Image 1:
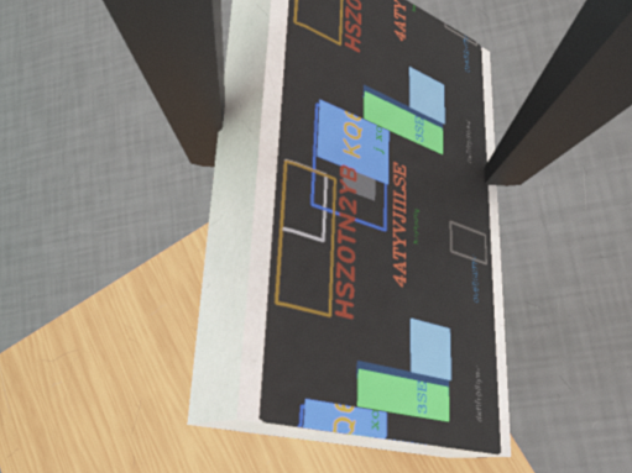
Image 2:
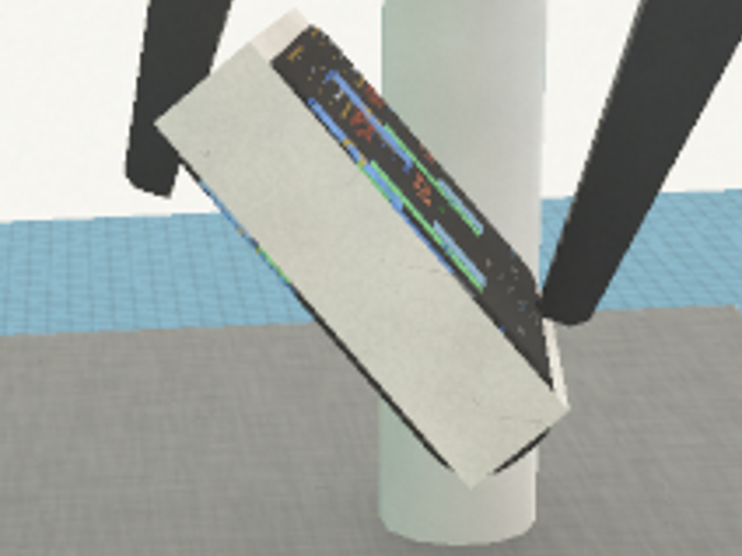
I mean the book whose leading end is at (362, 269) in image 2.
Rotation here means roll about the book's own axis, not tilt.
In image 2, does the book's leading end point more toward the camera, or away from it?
toward

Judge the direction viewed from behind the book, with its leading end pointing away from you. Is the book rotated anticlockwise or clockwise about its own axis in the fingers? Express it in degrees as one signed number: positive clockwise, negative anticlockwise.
-32

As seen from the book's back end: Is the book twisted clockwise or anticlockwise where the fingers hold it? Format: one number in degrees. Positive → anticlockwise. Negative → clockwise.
+32

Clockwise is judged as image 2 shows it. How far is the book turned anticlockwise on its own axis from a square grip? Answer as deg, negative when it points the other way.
-32
